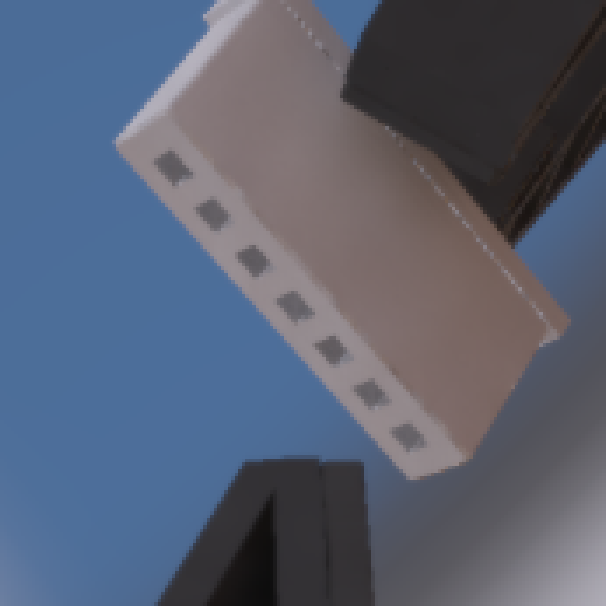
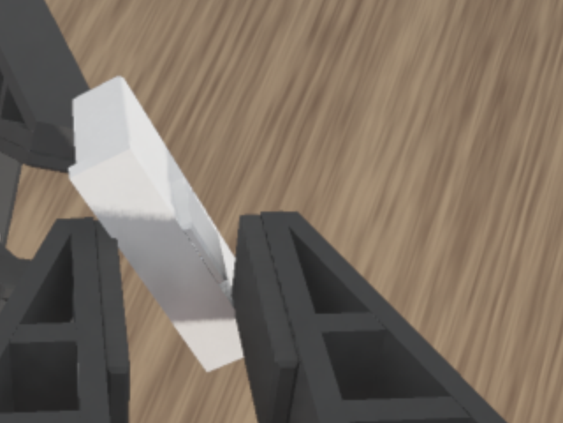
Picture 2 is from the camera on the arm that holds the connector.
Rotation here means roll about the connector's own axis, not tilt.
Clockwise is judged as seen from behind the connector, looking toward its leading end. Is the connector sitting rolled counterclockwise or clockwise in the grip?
counterclockwise

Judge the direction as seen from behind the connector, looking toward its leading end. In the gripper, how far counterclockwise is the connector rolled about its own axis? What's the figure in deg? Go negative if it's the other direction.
29

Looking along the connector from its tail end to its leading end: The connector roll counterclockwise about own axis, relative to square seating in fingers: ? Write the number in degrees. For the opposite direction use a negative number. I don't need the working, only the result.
29

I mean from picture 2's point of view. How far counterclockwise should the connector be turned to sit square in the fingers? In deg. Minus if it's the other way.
-29
